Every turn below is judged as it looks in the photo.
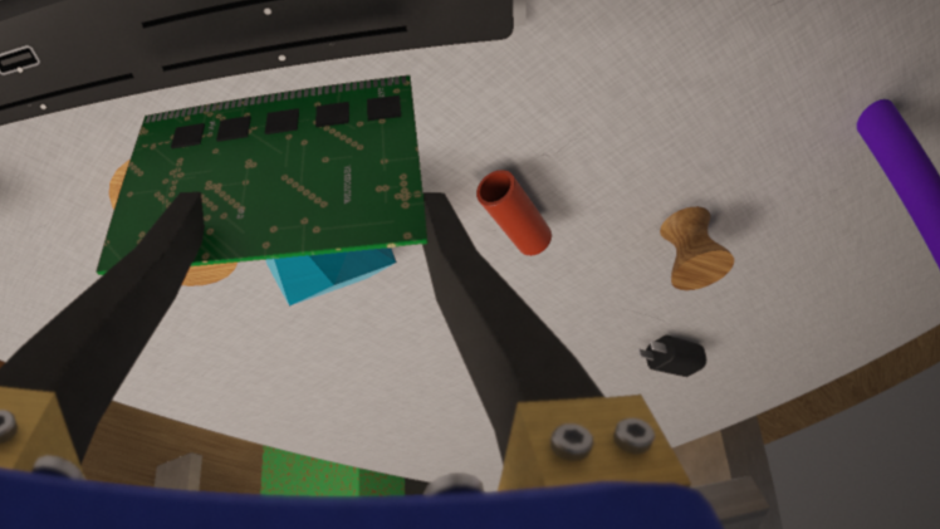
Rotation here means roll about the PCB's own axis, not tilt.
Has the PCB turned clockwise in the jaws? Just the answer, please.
No
